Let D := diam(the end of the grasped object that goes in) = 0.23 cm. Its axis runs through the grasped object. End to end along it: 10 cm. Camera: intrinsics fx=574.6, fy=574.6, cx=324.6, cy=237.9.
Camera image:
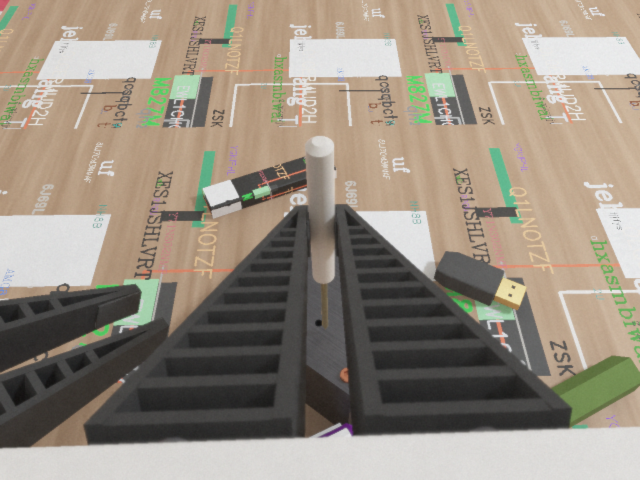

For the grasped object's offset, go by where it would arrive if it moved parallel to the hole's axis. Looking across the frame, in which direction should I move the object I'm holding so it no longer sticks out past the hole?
To the left.
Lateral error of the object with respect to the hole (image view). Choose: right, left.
Right
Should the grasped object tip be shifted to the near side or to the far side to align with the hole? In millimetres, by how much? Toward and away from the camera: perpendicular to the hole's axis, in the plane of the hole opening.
Far side, 4.1 mm
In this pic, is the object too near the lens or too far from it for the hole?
Too near
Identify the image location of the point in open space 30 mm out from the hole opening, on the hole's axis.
[318, 278]
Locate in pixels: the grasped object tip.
[325, 329]
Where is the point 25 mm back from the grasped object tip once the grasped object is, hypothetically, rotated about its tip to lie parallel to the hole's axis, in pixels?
[325, 292]
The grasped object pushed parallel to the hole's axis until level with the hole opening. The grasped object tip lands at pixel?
[325, 332]
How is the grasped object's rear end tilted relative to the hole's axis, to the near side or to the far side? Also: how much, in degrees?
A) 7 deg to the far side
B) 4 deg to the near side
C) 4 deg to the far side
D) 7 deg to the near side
B
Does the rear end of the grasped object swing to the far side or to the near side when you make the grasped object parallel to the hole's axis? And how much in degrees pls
Far side, 4 deg
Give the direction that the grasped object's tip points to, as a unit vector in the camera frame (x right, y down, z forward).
[0.02, 0.59, 0.81]
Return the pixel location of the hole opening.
[318, 323]
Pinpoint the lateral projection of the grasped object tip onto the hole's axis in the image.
[318, 319]
